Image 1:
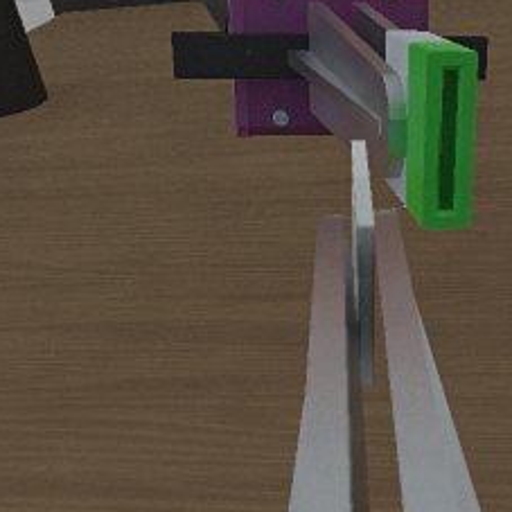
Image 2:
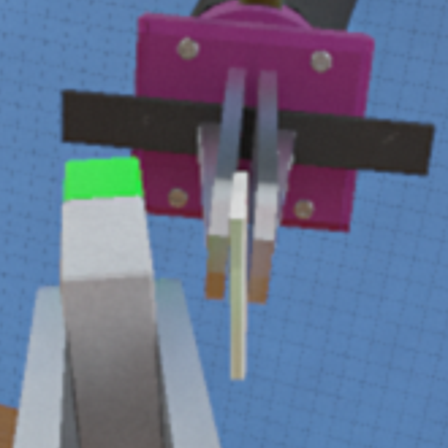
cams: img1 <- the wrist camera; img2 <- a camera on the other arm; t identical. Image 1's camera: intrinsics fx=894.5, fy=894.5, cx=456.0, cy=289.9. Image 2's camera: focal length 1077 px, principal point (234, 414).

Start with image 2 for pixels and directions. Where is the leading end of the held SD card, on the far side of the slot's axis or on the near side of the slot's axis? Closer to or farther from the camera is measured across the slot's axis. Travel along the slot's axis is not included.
far side
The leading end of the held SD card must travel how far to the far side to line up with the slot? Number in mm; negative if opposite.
-10.8
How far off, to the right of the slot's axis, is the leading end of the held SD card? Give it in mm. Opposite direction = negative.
16.0
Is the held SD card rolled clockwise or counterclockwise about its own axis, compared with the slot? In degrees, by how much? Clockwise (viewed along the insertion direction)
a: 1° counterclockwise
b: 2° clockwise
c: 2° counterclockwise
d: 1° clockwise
c
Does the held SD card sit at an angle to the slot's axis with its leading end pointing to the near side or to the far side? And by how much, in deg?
near side, 8°
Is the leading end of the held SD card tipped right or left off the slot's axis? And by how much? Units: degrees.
left, 7°
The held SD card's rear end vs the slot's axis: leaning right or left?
right
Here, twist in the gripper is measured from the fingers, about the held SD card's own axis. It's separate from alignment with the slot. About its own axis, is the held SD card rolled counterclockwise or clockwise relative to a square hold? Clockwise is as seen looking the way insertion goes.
clockwise
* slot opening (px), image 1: (449, 143)
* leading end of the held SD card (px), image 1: (359, 211)
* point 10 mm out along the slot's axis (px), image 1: (465, 156)
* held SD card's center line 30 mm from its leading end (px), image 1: (366, 301)
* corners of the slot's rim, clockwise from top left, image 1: (444, 69), (460, 70), (454, 211), (439, 212)
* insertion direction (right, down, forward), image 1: [-0.27, -0.36, 0.90]
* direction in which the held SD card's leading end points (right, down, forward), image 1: [-0.13, -0.48, 0.87]
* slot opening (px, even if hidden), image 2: (111, 275)
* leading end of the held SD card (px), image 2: (237, 301)
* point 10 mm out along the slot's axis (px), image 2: (110, 246)
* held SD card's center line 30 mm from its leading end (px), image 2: (240, 246)
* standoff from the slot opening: 8.7 mm
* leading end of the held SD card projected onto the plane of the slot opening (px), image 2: (245, 328)
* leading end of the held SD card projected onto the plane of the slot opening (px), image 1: (350, 196)
